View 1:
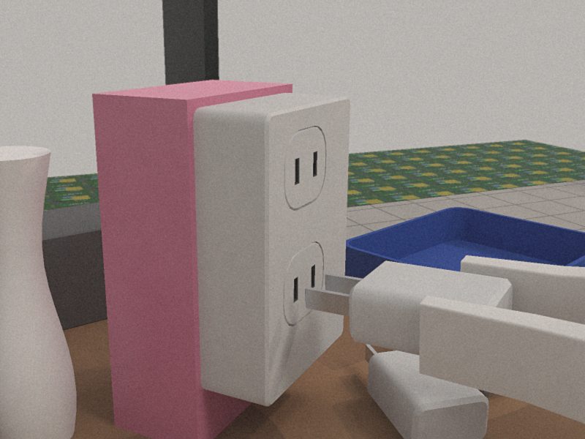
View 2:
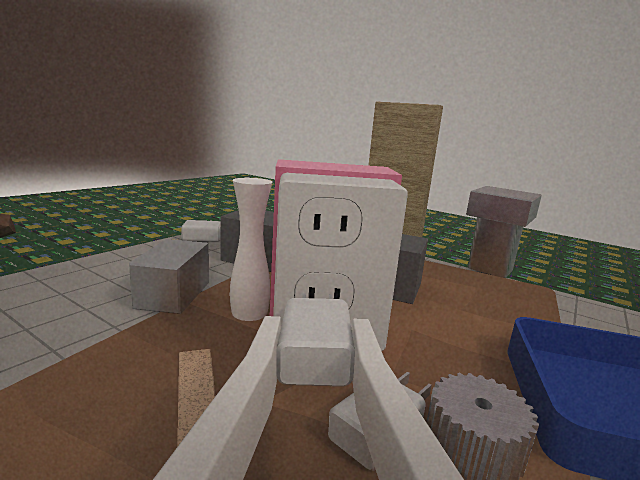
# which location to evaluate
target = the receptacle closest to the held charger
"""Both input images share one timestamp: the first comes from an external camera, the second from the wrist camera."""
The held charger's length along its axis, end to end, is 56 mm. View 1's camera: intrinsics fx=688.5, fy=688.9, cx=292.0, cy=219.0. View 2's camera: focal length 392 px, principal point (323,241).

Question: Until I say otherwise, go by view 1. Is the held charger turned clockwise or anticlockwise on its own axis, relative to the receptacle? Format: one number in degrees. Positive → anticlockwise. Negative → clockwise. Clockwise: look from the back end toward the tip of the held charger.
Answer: 2

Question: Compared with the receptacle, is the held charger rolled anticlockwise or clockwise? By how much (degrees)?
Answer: 2° anticlockwise
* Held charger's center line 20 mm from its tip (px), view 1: (375,300)
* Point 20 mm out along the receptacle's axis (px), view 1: (364,294)
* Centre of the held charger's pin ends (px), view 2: (317,299)
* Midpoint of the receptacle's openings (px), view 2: (324,294)
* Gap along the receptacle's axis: 5.7 mm

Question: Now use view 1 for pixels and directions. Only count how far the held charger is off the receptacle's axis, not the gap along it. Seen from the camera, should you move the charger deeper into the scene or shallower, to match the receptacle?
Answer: Deeper

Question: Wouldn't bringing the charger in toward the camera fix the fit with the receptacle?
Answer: No
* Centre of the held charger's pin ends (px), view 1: (316,289)

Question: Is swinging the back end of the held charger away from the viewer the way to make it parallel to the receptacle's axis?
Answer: Yes
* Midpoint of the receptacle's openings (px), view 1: (304,283)
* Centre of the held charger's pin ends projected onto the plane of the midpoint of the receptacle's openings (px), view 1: (299,286)
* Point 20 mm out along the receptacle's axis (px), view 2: (327,314)
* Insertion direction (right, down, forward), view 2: [-0.07, -0.31, 0.95]
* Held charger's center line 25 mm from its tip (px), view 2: (316,323)
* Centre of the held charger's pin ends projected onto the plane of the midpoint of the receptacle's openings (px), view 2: (316,294)

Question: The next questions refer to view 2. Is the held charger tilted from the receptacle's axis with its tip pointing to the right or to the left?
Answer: Right

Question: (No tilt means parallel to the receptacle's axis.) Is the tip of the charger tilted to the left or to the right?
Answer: The tip is tilted to the right.
